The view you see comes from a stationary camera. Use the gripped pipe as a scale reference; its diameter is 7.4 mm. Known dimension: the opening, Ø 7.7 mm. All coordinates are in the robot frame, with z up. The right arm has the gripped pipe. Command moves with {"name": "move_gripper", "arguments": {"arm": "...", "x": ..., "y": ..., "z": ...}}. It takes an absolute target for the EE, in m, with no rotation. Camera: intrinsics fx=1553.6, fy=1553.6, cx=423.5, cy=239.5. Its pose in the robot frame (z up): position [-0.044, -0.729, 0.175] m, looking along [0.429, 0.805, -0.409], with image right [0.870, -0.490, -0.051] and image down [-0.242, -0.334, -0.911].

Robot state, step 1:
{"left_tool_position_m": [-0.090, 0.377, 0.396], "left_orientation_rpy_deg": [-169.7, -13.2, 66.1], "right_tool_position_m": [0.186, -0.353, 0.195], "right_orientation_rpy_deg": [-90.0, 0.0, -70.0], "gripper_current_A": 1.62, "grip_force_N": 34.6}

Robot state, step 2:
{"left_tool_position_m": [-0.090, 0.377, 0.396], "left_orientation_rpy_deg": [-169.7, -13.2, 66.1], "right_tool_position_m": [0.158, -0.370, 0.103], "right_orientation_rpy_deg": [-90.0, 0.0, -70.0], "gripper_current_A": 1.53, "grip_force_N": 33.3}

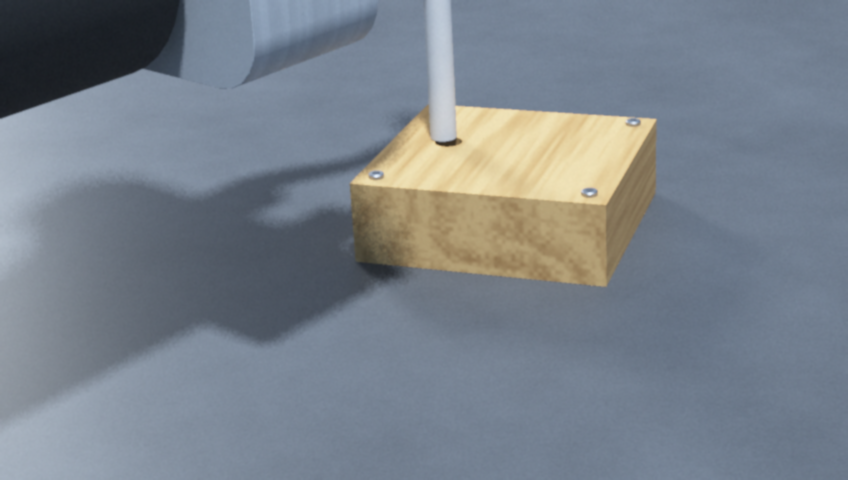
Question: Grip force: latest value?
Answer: 33.3 N

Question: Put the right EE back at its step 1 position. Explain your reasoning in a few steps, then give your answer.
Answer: Now at [0.158, -0.370, 0.103]
Move by [0.028, 0.017, 0.092]
x: 0.158 + 0.028 = 0.186
y: -0.370 + 0.017 = -0.353
z: 0.103 + 0.092 = 0.195
Final answer: {"name": "move_gripper", "arguments": {"arm": "right", "x": 0.186, "y": -0.353, "z": 0.195}}
